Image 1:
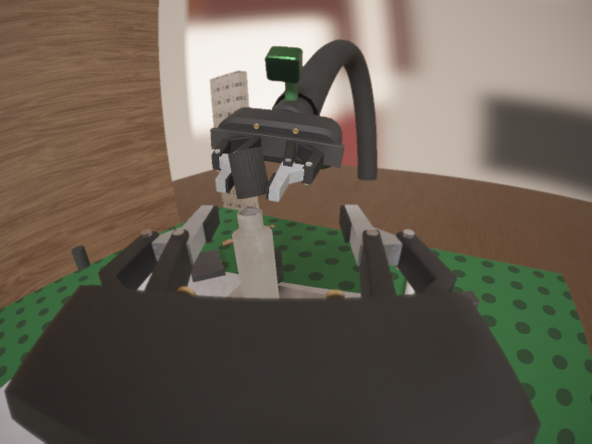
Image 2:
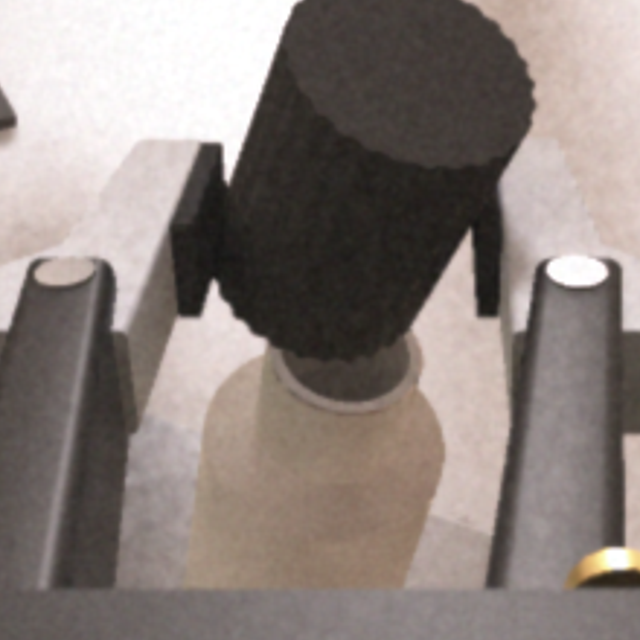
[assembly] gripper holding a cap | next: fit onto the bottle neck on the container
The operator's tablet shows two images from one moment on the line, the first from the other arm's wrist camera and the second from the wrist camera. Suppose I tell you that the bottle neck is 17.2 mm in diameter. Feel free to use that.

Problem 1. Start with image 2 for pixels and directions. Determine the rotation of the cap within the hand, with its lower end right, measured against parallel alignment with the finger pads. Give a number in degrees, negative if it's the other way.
-19.3
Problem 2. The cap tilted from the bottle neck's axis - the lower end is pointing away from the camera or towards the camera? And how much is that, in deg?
6.0 degrees away
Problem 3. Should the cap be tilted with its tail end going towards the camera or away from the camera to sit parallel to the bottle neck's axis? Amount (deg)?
6.0 degrees away
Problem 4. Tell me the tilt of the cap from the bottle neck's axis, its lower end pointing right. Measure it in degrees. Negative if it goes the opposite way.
-9.0
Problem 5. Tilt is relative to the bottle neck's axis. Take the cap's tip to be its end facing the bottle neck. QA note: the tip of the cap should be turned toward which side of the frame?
Right
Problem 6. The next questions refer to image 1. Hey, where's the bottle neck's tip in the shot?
(249, 211)
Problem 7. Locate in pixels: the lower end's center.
(253, 195)
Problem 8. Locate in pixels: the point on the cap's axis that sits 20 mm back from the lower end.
(247, 165)
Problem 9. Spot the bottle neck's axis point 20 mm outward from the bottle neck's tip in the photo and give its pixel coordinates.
(246, 183)
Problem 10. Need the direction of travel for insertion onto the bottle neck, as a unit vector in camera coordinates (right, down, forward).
[0.06, 0.93, 0.37]
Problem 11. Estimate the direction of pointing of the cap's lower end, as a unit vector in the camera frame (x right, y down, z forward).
[0.18, 0.96, 0.23]
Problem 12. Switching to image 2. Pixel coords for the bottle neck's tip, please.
(345, 350)
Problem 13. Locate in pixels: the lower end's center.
(318, 266)
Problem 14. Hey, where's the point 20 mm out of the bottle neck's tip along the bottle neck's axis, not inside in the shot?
(376, 219)
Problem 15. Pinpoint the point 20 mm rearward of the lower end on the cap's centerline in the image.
(377, 141)
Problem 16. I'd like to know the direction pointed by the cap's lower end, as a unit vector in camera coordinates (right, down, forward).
[-0.33, 0.59, 0.73]
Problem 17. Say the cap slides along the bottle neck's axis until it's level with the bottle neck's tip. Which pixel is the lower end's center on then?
(303, 341)
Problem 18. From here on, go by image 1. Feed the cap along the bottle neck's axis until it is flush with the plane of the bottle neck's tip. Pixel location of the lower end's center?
(255, 211)
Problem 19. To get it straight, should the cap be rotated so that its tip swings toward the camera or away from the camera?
Away from the camera
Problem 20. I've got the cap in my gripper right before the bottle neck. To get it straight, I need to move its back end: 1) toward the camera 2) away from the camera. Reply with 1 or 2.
1
